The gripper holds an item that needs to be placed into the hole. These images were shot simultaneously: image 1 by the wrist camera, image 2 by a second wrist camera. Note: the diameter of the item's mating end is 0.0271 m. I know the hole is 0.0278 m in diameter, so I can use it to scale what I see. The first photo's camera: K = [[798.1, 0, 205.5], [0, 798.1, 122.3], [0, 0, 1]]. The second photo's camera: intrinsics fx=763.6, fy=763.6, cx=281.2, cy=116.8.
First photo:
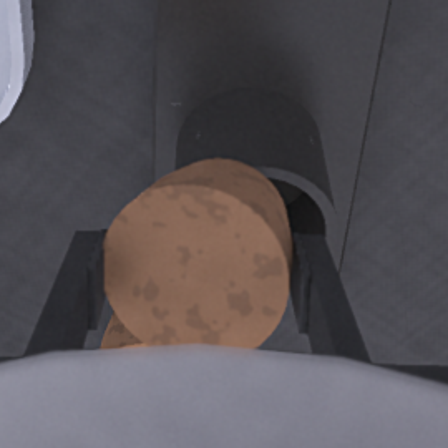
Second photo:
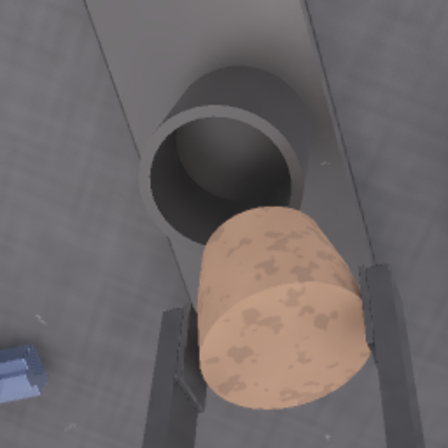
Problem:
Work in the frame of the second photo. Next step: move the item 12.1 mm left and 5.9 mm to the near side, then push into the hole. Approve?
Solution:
Not yet. Swing the item's tail end 20° left and 8° to the near side, pivoting on its leading end. Then make that move, and push it straight in.
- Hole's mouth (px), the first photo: (254,234)
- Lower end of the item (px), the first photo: (222,221)
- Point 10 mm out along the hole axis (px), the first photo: (256,270)
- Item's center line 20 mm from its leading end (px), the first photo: (196,270)
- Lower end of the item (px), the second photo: (264,255)
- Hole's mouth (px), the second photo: (220,184)
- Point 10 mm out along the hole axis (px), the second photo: (210,206)
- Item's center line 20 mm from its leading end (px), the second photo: (286,338)
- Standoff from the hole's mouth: 10.3 mm
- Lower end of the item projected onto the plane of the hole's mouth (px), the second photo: (270,229)
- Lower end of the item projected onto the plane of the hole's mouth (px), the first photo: (221,185)
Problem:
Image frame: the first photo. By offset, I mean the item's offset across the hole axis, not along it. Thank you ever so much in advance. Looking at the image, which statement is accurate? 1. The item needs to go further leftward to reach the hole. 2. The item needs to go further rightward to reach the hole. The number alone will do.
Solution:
2
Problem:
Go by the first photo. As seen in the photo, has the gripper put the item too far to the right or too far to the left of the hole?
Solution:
It has put it too far to the left.
